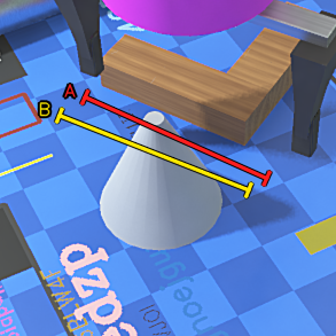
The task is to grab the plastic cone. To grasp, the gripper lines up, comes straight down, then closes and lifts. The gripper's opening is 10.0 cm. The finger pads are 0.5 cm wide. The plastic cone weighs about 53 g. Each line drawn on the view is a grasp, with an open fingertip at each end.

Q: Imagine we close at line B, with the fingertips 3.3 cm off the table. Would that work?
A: Yes
